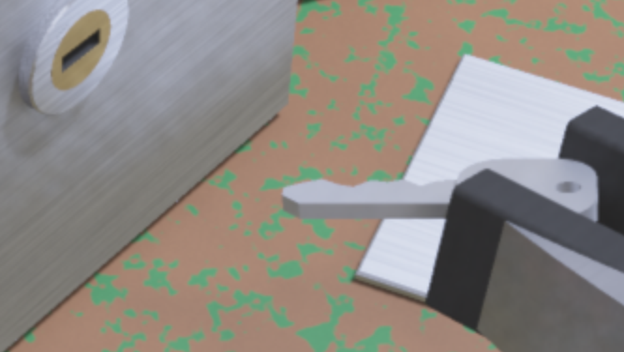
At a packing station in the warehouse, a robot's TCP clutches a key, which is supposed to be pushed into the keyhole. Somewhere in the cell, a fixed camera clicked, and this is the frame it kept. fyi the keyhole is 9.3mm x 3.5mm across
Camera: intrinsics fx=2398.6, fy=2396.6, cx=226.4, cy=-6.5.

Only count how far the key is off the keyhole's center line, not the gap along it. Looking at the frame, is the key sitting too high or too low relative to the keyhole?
Too low
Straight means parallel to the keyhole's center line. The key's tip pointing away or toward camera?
toward
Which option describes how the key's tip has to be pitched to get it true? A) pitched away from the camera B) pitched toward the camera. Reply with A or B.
A
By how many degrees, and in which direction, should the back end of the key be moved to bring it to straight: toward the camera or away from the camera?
12°, toward the camera
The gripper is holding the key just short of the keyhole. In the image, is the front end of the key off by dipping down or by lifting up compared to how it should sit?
down
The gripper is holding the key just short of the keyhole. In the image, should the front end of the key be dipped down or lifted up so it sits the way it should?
up
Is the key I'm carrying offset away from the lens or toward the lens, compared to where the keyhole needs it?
It's offset away from the lens.
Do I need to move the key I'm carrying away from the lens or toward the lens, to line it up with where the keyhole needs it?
I need to move it toward the lens.
